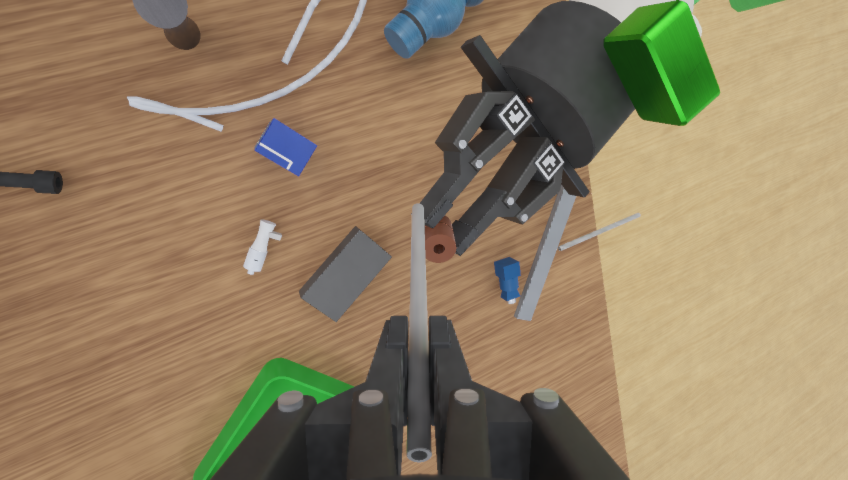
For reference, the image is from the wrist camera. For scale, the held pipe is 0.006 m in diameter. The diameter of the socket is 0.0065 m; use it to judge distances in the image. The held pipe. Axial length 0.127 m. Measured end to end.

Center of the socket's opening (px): (439, 249)
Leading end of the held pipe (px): (417, 208)
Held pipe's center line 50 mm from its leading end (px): (418, 266)
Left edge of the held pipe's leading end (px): (411, 209)
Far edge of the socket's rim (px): (439, 253)
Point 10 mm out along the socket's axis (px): (440, 259)

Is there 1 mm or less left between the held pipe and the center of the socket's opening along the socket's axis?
No
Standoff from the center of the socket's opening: 6.0 mm
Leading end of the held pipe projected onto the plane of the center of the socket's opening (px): (417, 203)
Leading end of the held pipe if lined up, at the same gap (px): (439, 255)

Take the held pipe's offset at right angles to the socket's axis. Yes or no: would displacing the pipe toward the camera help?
No

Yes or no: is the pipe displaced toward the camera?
Yes

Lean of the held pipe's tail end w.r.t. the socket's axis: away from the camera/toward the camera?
Toward

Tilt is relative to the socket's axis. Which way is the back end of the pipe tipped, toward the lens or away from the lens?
Toward the lens

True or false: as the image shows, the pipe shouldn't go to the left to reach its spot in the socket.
True

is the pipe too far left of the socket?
yes

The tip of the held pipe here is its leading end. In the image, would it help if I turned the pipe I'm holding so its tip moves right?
No

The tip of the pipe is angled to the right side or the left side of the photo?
It is angled to the right side.
